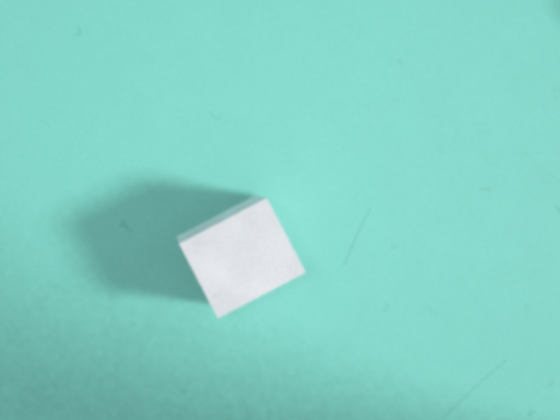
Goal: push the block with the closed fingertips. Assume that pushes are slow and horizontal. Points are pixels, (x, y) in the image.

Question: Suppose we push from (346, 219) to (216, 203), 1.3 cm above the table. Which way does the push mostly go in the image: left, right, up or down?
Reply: left

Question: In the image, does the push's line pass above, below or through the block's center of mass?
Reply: Above it

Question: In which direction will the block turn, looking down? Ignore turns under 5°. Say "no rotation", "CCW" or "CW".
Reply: CCW
